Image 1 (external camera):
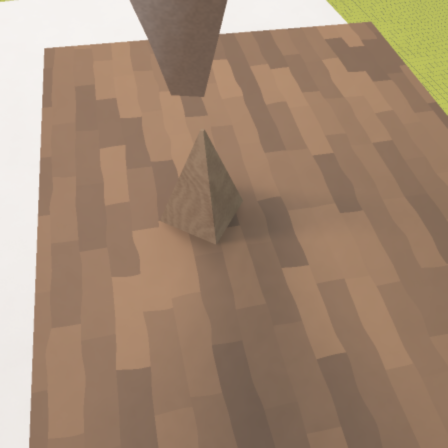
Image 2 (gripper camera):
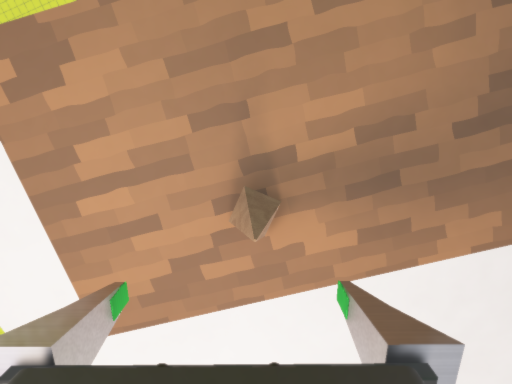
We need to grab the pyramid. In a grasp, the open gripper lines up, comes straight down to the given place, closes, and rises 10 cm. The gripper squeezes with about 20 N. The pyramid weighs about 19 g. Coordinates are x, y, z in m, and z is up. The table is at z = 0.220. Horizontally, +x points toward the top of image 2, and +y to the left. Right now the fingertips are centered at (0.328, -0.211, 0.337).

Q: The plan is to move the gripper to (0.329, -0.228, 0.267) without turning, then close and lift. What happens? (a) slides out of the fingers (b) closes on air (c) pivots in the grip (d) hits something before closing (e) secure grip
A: e

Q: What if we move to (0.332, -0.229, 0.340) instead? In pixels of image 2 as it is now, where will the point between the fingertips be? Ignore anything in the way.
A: (268, 285)

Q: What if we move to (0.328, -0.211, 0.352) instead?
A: (230, 311)
